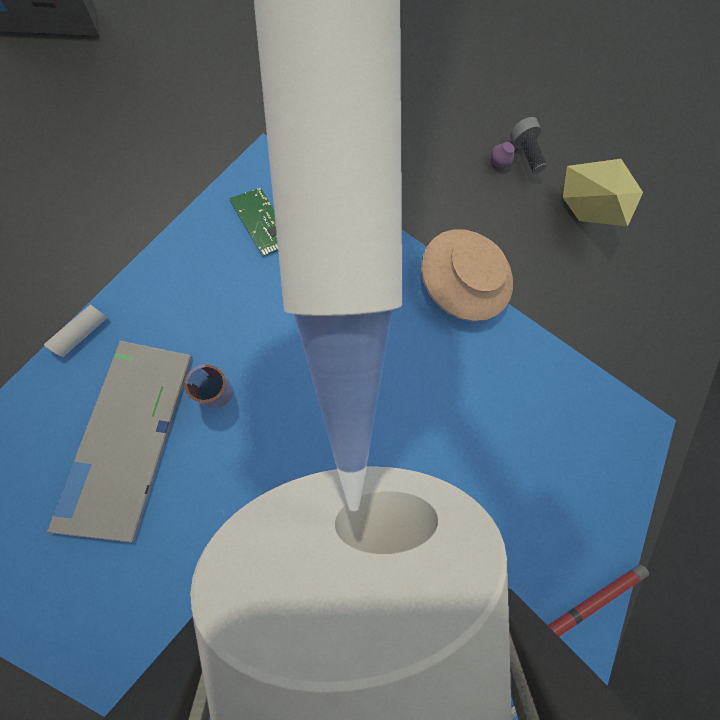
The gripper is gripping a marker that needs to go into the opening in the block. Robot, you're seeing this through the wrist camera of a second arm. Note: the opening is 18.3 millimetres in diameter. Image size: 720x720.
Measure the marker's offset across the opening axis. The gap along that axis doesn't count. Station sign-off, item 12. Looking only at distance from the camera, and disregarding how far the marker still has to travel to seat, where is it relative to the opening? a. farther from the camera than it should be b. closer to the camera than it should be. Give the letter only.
b

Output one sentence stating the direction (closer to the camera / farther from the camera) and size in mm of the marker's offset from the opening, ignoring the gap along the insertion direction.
The marker is 2 mm closer to the camera.

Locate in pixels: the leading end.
[353, 507]

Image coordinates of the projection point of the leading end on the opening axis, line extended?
[384, 499]

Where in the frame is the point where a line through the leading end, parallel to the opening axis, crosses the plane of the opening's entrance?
[355, 526]

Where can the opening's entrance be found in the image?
[385, 518]

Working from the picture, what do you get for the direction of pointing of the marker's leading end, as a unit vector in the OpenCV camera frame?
[0.04, 0.96, 0.26]

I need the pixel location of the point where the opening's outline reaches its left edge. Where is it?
[334, 522]

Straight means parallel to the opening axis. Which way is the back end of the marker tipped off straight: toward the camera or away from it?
The back end is tipped toward the camera.

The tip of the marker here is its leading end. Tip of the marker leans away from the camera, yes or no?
Yes

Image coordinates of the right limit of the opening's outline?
[436, 513]
